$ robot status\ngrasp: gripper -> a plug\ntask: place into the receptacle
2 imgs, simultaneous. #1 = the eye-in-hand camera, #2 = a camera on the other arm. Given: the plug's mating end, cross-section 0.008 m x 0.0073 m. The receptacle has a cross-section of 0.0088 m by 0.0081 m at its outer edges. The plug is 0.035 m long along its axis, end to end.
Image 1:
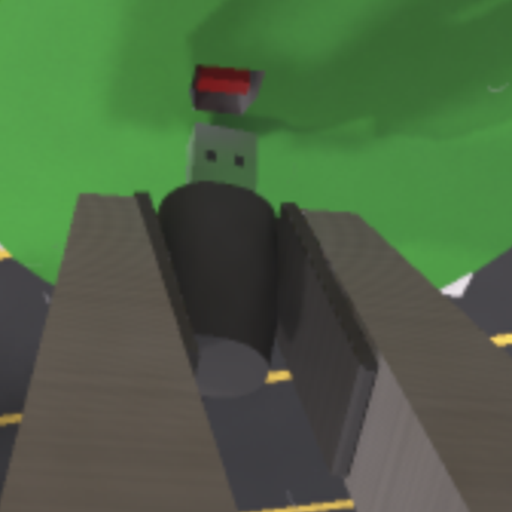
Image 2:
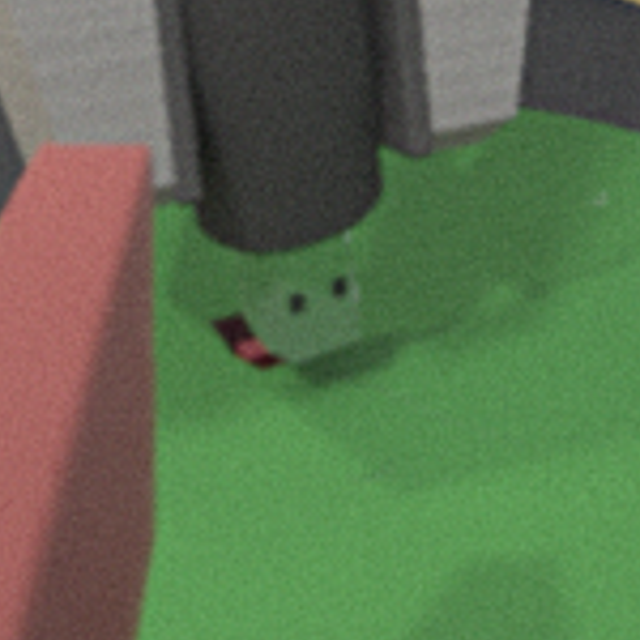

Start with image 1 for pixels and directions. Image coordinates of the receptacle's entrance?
[224, 90]
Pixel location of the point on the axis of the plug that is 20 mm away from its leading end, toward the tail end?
[214, 264]
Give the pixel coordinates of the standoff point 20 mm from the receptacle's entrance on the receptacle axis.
[235, 208]
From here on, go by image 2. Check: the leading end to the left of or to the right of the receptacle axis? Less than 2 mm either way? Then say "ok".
right
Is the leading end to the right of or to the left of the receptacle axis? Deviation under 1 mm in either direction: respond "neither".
right
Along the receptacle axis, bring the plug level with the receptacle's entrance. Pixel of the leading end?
[310, 371]
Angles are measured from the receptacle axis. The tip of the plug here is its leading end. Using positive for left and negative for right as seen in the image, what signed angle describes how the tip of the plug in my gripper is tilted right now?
-5.3°
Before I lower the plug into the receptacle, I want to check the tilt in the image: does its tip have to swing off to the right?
No
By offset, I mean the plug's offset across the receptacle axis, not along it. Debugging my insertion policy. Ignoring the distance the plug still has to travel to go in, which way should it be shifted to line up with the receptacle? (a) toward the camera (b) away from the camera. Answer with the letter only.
b
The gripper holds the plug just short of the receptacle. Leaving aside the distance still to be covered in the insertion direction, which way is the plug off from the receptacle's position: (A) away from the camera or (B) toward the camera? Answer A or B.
B
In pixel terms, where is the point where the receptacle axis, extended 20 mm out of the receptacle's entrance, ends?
[267, 121]
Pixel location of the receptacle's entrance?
[277, 333]
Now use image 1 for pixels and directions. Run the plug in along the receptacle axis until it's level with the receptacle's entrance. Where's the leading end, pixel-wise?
[217, 122]
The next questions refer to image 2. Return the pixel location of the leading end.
[309, 328]
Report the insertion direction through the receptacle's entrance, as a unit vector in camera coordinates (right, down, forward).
[0.01, 0.89, 0.45]
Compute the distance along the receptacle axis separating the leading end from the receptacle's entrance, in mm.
4
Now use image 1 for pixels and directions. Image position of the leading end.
[219, 145]
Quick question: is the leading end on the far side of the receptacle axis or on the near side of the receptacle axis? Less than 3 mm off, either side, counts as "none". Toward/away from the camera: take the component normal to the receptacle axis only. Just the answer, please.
far side
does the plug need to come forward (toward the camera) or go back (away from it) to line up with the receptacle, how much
forward, 6 mm
